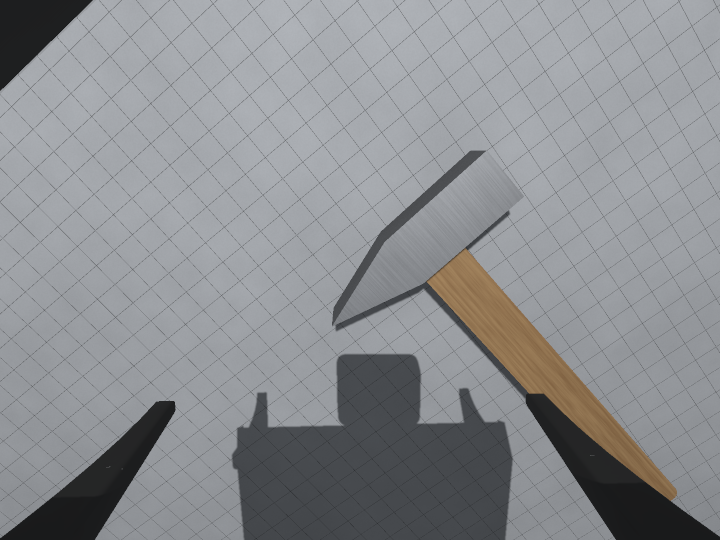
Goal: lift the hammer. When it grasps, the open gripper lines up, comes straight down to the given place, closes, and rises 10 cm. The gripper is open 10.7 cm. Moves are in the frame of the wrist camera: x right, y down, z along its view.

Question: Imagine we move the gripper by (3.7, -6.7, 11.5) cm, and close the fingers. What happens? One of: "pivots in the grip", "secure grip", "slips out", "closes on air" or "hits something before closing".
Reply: pivots in the grip
